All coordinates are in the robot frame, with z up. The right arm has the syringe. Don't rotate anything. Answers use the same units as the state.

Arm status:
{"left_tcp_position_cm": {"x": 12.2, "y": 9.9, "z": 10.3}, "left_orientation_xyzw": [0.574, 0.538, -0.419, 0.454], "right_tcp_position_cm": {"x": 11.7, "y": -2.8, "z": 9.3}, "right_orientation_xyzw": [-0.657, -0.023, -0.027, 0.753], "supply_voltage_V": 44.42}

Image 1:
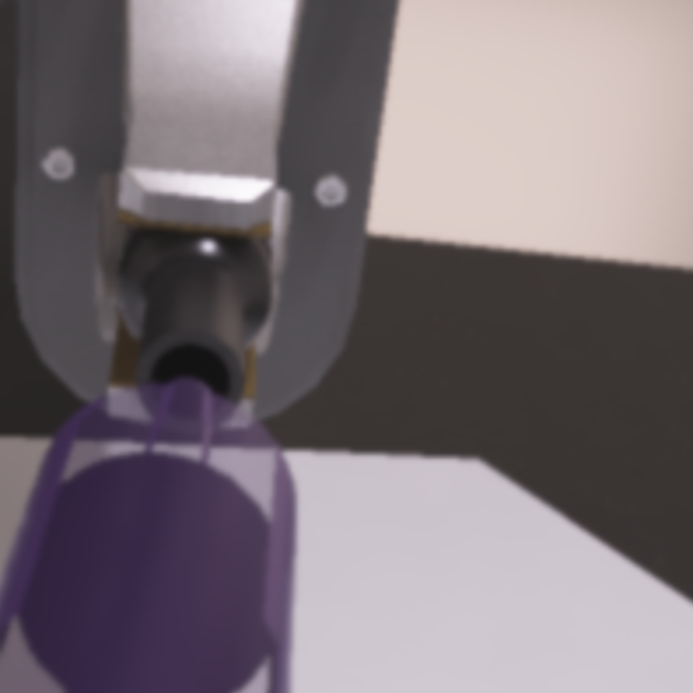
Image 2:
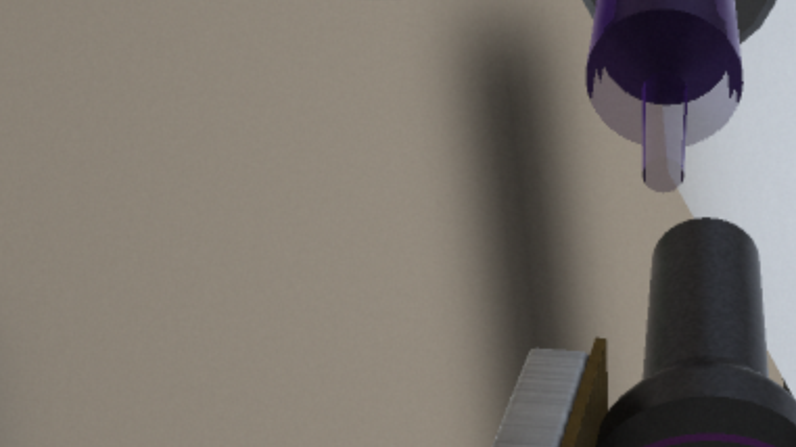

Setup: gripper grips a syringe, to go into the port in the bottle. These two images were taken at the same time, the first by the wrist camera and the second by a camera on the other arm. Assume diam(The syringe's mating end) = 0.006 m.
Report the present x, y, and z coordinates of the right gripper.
{"x": 11.7, "y": -2.8, "z": 9.3}
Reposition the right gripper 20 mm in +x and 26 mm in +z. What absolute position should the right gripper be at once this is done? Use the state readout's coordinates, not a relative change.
{"x": 13.7, "y": -2.8, "z": 11.9}
